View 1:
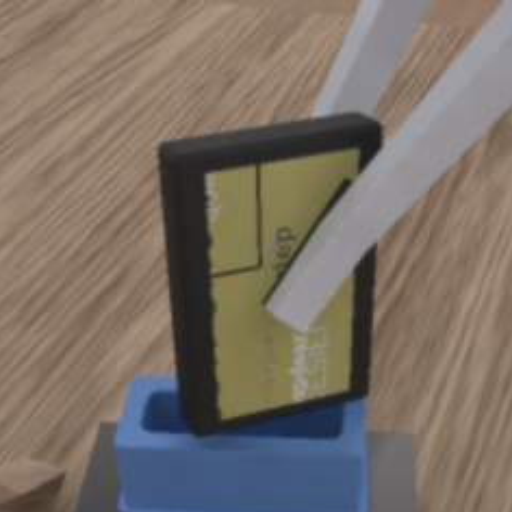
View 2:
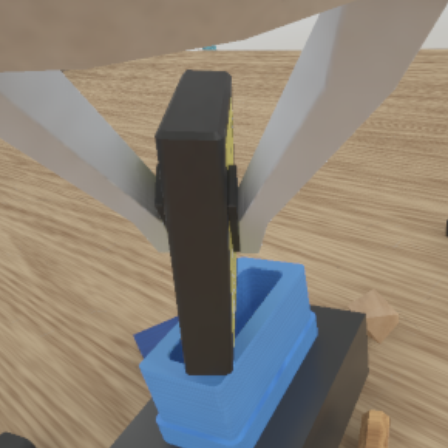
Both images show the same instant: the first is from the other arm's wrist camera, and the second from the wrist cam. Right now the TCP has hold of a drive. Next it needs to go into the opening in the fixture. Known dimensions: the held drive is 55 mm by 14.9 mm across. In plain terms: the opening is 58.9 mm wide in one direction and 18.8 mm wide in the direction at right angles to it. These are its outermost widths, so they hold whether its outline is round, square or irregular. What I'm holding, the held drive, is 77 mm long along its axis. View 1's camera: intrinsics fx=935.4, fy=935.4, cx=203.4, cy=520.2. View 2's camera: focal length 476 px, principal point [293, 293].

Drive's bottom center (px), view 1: [274, 408]
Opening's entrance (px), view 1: [242, 413]
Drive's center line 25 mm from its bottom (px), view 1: [273, 329]
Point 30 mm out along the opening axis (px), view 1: [239, 329]
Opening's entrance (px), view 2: [230, 310]
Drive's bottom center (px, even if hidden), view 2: [214, 320]
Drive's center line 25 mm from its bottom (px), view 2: [210, 262]
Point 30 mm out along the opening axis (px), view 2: [212, 240]
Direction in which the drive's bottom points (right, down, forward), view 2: [-0.05, 0.79, 0.62]
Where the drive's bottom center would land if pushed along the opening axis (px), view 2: [216, 326]
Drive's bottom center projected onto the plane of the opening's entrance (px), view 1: [274, 415]
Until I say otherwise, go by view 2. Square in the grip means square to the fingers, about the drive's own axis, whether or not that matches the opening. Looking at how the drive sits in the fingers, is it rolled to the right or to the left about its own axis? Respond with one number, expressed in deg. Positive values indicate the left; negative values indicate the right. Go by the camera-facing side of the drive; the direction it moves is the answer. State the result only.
0
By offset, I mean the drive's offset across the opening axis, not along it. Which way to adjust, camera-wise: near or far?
Far.
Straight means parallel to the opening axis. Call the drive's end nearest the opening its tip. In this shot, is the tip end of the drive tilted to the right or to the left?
It's tilted to the left.
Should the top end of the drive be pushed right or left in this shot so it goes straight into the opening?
Left.
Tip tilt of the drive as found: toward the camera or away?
As found, the tip is tilted 6° away from the camera.
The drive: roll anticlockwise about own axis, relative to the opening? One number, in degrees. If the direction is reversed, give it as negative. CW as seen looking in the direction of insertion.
27
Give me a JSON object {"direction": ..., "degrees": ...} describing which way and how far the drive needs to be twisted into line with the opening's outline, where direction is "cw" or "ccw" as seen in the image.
{"direction": "cw", "degrees": 27}
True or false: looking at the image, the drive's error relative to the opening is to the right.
False
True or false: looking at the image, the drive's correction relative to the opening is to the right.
True
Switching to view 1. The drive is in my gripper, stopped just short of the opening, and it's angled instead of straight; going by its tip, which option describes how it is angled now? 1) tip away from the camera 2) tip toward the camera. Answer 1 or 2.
2
